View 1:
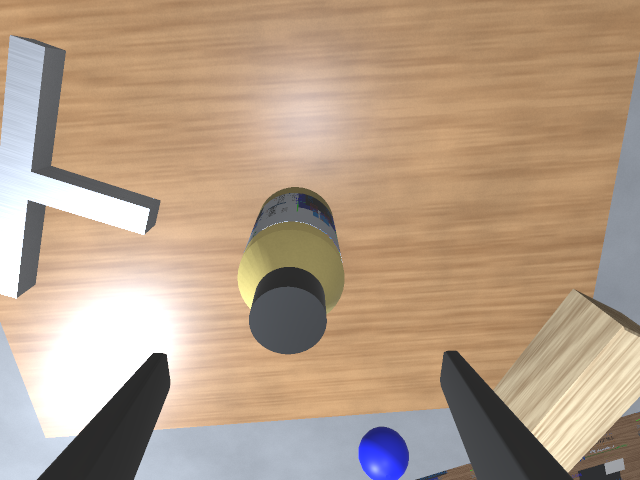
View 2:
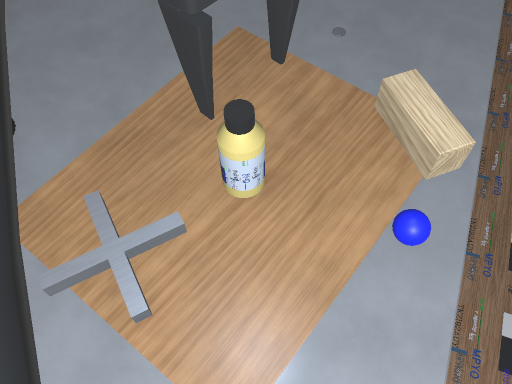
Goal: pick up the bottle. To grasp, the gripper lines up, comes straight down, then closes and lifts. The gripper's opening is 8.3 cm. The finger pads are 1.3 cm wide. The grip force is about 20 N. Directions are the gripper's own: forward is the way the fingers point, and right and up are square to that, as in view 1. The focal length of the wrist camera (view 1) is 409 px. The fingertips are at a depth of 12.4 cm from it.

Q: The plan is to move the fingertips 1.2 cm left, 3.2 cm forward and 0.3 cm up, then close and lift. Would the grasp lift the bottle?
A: Yes

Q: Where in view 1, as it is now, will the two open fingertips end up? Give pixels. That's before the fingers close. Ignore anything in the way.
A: (161, 308) and (384, 307)

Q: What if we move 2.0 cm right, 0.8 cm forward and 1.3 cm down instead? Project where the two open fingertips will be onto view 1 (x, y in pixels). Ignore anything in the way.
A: (240, 386) and (486, 383)

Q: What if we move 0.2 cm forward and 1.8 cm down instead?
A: (177, 410) and (433, 407)

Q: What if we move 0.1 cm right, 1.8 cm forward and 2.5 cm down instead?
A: (196, 393) and (422, 391)

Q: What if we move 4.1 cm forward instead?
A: (201, 302) and (410, 301)

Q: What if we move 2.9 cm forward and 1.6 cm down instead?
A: (198, 353) and (413, 351)

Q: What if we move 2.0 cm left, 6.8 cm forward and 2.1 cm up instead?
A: (166, 230) and (355, 231)
